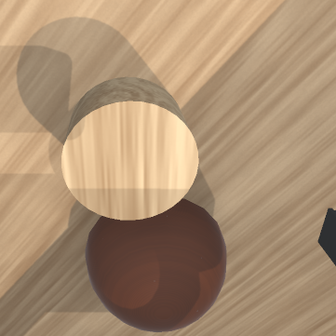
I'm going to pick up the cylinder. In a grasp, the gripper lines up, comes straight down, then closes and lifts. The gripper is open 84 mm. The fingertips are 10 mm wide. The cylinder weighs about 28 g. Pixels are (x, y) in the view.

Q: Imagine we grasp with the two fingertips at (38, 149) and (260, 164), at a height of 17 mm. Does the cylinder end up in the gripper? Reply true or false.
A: true
